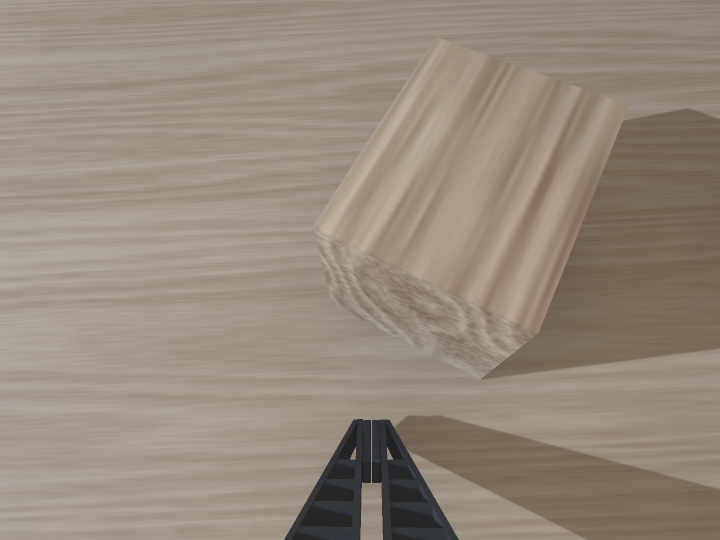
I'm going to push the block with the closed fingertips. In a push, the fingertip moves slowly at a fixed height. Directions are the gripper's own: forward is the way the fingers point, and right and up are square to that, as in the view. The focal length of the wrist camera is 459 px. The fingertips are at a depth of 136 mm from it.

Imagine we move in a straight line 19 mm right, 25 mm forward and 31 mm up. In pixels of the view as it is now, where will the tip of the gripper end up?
[427, 301]

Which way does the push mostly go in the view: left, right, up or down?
up

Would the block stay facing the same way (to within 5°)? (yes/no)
yes

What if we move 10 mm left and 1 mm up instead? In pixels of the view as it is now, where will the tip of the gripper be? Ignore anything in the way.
[338, 427]
